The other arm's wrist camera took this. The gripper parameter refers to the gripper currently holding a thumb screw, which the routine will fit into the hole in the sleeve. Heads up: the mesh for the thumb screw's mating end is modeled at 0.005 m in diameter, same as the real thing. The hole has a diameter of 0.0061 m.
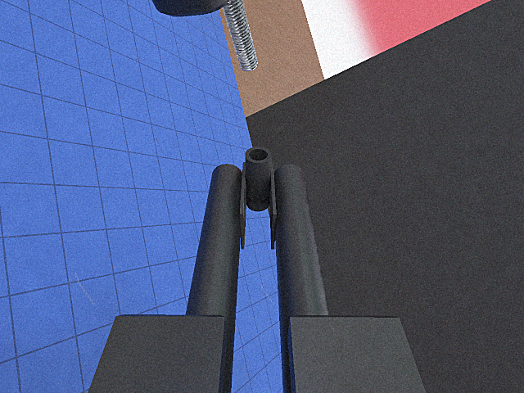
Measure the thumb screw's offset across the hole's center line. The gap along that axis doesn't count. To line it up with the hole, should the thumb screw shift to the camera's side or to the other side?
the camera's side

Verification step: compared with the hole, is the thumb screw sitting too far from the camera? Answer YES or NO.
YES

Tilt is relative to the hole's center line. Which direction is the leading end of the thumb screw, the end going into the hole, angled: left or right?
right

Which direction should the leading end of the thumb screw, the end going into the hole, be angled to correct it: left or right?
left

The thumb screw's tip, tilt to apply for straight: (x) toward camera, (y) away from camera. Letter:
x

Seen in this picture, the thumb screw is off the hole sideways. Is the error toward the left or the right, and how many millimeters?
Toward the left, 2.6 mm

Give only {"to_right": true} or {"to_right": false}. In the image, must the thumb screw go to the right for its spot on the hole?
{"to_right": true}

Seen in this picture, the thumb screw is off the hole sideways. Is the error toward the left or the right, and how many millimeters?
Toward the left, 2.6 mm
